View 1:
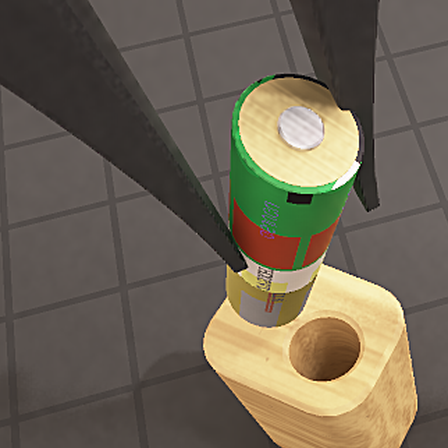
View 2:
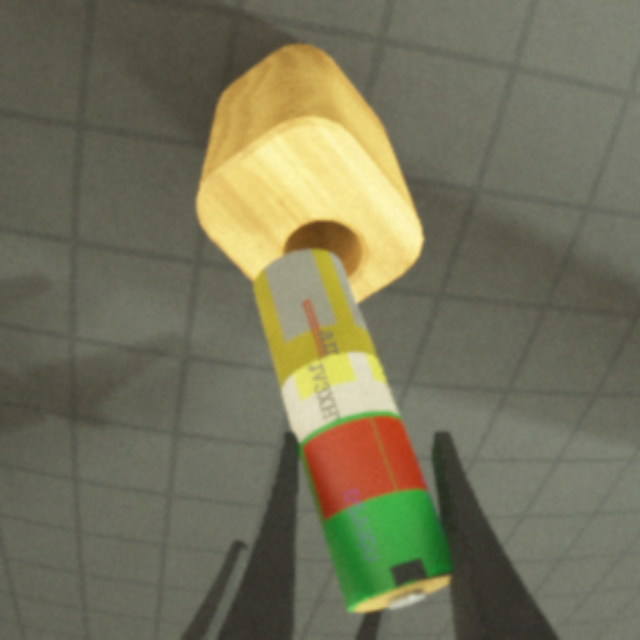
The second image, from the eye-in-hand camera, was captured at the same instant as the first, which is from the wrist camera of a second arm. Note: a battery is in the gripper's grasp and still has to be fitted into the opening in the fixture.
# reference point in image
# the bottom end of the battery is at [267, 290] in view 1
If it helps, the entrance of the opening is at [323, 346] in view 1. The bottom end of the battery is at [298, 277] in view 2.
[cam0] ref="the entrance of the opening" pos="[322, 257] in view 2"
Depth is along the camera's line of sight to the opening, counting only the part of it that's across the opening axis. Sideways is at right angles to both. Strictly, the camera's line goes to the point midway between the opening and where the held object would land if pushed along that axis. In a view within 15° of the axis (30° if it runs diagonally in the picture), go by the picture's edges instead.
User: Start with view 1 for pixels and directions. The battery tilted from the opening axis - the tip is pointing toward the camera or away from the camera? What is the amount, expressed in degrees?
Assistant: Away, 18.9 degrees
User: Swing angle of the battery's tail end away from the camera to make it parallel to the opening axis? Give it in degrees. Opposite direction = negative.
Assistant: 18.9
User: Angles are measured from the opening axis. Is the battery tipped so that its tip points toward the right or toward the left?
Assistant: Its tip points toward the left.
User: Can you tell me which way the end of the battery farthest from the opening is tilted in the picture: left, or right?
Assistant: Right
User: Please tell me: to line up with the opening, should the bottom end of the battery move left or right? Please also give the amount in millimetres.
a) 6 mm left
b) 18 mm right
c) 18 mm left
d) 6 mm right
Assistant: d
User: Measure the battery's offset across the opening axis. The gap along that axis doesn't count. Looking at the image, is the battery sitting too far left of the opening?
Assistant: Yes
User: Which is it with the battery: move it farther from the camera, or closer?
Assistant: Move it closer to the camera, 8 mm.
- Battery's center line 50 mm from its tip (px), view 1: [289, 184]
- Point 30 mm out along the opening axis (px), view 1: [296, 283]
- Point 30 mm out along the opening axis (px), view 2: [332, 339]
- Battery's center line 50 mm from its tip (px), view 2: [376, 511]
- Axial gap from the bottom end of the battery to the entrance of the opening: 20 mm
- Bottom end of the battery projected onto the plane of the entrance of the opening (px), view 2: [295, 227]
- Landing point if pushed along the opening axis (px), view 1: [288, 331]
